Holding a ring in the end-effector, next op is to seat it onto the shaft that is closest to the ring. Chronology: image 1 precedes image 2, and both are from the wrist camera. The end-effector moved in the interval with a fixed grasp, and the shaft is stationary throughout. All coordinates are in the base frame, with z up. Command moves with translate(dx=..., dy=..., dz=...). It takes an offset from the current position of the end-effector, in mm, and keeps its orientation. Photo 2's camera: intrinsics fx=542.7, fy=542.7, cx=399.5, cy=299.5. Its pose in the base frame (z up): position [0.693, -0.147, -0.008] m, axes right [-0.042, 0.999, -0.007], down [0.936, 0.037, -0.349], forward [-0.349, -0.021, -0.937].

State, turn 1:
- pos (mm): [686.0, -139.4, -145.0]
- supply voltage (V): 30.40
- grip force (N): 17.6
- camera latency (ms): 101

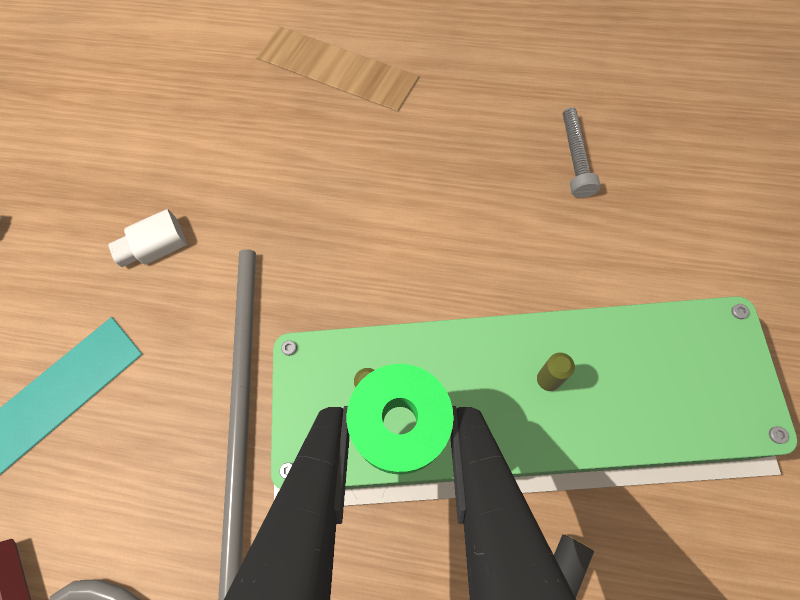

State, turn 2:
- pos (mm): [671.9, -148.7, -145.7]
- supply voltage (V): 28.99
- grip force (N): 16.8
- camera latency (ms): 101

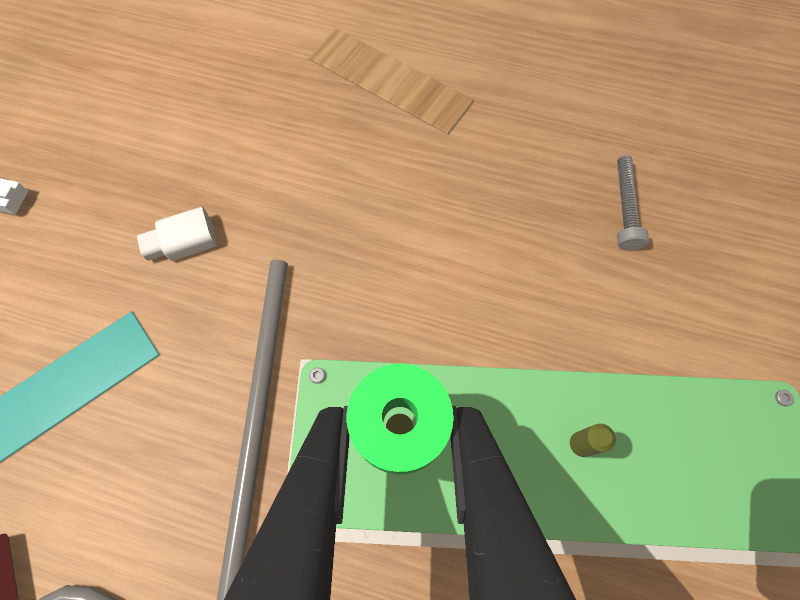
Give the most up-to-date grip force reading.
16.8 N
